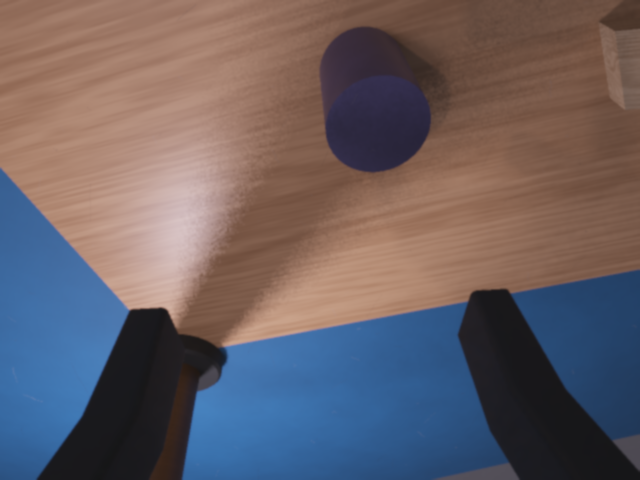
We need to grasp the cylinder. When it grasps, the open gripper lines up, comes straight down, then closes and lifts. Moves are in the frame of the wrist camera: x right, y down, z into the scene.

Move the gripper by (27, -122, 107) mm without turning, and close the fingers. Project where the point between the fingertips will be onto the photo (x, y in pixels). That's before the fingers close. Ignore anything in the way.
(374, 36)

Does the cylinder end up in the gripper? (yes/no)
no
